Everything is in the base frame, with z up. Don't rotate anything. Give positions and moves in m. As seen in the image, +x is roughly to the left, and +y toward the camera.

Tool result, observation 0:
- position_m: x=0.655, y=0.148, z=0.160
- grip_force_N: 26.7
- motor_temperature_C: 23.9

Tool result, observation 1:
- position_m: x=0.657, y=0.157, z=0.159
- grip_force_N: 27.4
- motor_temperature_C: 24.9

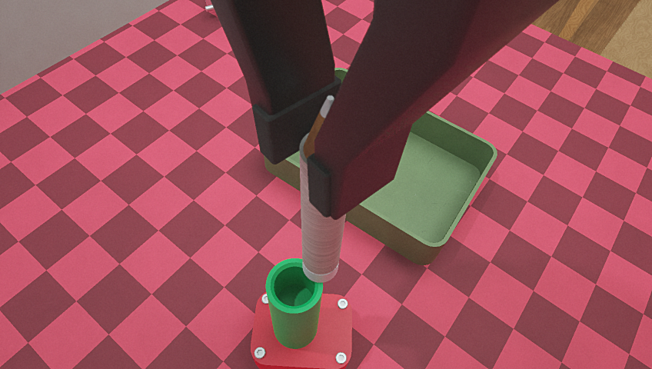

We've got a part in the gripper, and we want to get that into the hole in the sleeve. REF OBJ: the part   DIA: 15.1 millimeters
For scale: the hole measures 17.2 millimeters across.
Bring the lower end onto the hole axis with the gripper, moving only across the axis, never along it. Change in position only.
x=0.011, y=0.007, z=0.000
